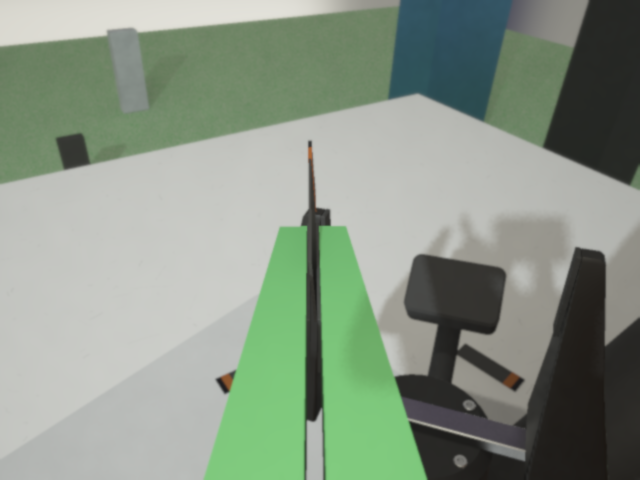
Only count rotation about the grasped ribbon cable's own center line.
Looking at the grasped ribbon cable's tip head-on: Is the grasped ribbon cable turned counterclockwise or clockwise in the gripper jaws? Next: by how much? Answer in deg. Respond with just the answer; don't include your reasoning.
4° clockwise
